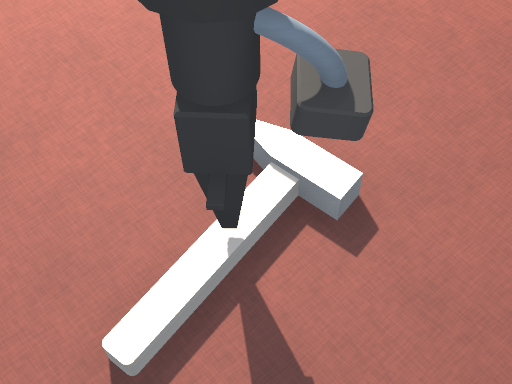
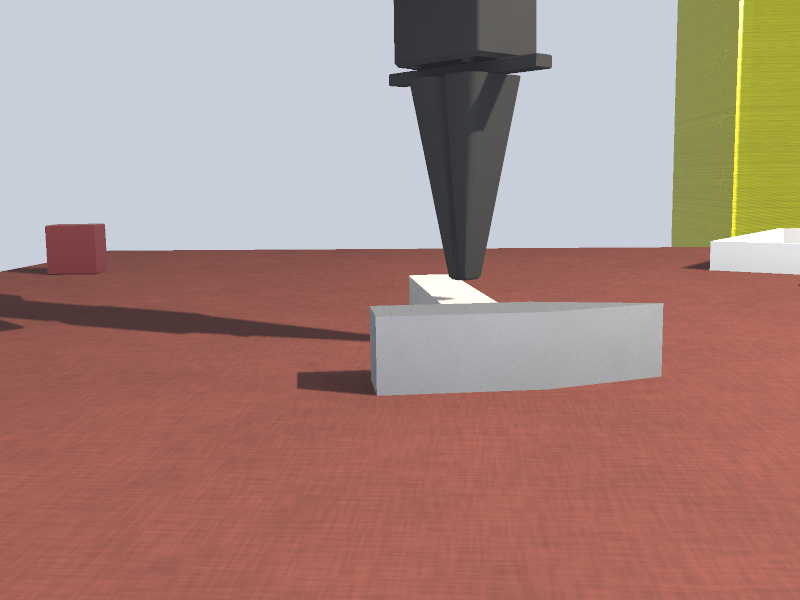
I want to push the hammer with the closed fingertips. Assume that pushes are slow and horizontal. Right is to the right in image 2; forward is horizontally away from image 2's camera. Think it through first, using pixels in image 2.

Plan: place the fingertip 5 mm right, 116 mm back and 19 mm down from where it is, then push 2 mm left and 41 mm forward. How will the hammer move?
Center of mass: (487, 341)
Path: (501, 364) to (486, 344)
Looking along the push, its line passes 1 mm left of the center of mass.
That leaves almost no lever to turn it.
Answer: It slides along with almost no turn.
